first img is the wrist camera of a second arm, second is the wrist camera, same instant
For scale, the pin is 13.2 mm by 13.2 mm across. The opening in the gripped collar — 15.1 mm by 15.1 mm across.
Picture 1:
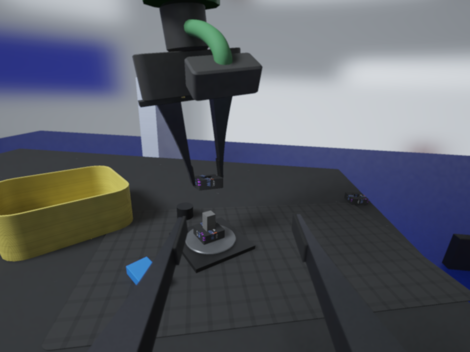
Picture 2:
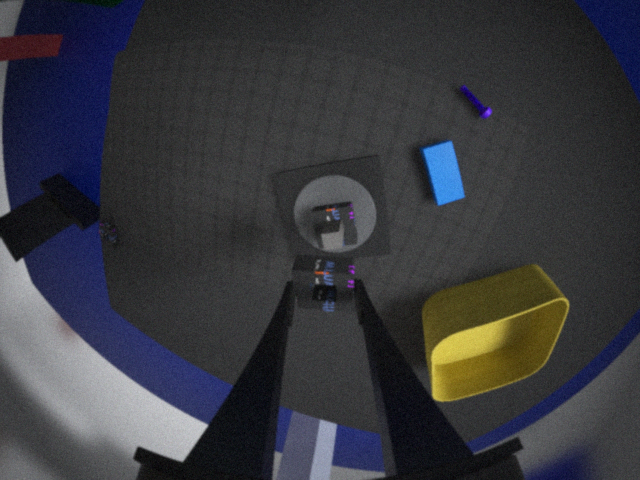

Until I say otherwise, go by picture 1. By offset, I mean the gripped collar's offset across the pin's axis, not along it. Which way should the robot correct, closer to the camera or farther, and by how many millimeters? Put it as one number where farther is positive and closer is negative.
-3.5 mm
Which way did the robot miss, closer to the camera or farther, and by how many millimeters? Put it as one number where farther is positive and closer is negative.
+3.5 mm
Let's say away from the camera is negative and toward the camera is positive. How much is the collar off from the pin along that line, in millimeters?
-3.5 mm
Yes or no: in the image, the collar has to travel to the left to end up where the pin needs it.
No
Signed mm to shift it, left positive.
-2.1 mm
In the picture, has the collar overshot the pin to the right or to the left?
It has overshot to the left.
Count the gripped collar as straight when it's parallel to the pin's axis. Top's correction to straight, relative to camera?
10° toward the camera.
